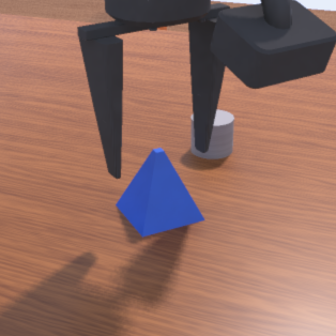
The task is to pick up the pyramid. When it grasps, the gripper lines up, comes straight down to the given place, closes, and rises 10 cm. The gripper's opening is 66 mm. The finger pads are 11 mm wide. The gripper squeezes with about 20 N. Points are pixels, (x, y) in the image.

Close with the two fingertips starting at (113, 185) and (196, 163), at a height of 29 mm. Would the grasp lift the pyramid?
Yes.
